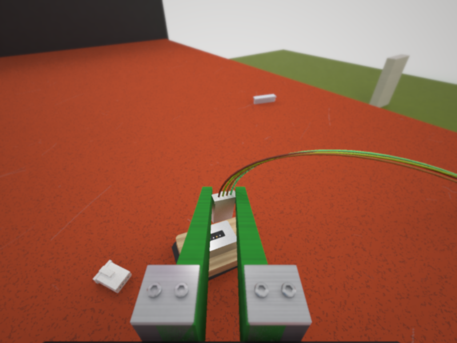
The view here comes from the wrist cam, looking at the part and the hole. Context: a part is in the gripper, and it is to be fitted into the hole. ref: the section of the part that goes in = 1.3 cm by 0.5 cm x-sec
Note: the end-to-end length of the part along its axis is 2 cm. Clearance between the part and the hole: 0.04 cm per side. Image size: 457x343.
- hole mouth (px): (215, 235)
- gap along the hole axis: 22.7 mm
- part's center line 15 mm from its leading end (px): (223, 201)
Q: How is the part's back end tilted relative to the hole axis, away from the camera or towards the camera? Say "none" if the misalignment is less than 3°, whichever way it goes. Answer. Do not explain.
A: none
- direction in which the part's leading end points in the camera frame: [-0.12, 0.80, 0.59]
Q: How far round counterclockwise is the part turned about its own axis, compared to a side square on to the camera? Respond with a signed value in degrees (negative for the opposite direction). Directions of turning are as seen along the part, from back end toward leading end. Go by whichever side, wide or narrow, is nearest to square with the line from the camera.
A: +28
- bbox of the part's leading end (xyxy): [210, 212, 232, 223]
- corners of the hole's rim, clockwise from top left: (204, 235), (222, 229), (225, 235), (207, 242)
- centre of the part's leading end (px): (221, 218)
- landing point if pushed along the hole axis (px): (219, 240)
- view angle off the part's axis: 41°
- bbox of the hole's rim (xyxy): [204, 229, 225, 242]
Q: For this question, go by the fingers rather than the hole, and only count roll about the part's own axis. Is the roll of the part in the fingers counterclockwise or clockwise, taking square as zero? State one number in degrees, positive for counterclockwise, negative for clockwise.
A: +22
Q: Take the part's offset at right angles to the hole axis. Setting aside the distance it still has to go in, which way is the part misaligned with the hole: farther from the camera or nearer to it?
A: Nearer
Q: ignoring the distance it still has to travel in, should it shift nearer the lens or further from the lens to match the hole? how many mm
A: further from the lens, 3.3 mm
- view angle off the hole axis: 37°
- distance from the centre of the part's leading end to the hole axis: 4.8 mm
